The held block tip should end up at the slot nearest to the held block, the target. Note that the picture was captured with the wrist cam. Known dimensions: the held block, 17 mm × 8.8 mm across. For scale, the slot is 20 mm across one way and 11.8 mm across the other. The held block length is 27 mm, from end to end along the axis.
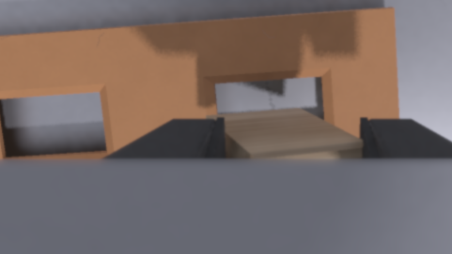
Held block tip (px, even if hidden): [252, 135]
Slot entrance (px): [269, 112]
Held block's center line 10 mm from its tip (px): [271, 149]
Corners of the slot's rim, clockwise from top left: [213, 85], [321, 77], [326, 139], [218, 146]
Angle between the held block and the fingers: 23°
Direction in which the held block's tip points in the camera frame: [-0.36, -0.12, 0.93]
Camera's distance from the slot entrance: 11.6 cm
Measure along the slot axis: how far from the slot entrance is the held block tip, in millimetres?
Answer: Hard to tell from nearly end-on: roughly 0 to 9 mm. A side view would help.
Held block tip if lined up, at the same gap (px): [268, 120]
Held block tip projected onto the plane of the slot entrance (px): [254, 126]
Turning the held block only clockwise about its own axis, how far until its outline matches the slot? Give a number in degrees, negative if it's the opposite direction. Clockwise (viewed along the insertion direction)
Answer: -4
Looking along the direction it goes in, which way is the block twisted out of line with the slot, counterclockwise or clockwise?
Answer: It's twisted 4° clockwise out of line.
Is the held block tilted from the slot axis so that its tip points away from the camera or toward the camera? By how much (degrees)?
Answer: 7° away
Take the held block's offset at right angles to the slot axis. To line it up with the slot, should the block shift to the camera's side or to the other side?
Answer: the camera's side
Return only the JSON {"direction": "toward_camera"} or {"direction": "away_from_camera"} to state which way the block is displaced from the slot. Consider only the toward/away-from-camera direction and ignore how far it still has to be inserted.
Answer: {"direction": "away_from_camera"}
